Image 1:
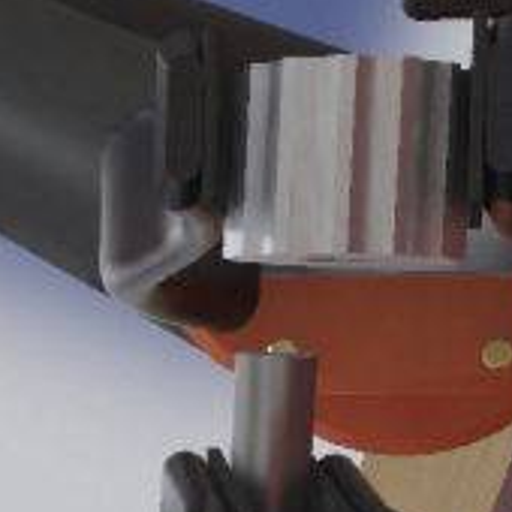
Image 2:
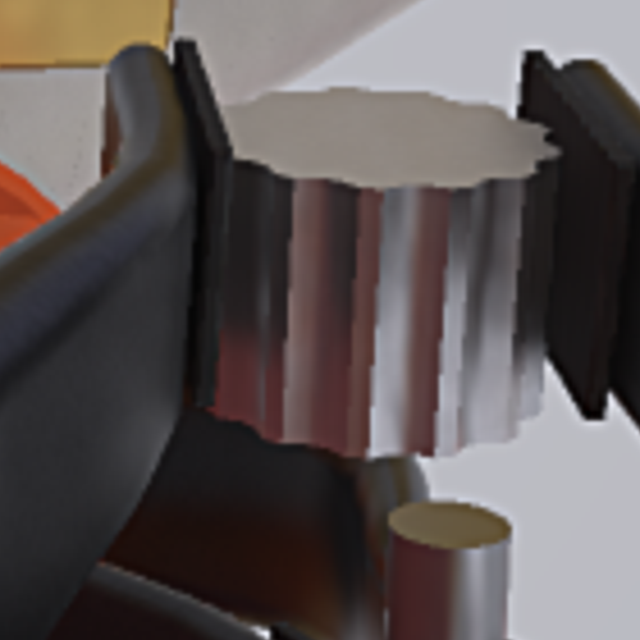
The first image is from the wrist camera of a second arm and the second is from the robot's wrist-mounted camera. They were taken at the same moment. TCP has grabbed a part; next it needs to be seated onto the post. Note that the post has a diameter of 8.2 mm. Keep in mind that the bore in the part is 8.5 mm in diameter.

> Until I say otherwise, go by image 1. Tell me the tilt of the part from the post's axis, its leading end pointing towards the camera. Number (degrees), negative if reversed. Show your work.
If it were straight, the part would be seen about 91° from end-on
It's seen about 93° from end-on
Its rear end leans 93 - 91 = 2° farther from the camera, so its leading end points closer to the camera
So: 2
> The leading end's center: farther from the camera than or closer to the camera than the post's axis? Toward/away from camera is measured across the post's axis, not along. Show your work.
Image 1: leading end at [342, 260], post at [276, 353]
Image 2: leading end at [364, 388], post at [449, 524]
Let g be the gap along the axis, d the offset away from image 1's camera, and s the offset to the right in image 1
s ≈ 5.9 mm
In image 1 it looks 9.5 mm out along the axis: 1.0 g + 0.04 d = 9.5
In image 2 it looks 8.6 mm out along the axis: 0.92 g - 0.37 d - 0.11 s = 8.6
Solving: g = 9.6 mm, d = -1.3 mm
So: closer
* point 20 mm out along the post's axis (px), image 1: [287, 152]
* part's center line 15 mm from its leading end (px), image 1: [349, 106]
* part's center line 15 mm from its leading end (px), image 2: [375, 177]
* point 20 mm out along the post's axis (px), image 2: [461, 243]
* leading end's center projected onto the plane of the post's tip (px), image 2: [359, 519]
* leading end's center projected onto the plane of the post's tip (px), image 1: [336, 356]
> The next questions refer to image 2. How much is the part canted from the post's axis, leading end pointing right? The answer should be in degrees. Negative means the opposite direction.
-1
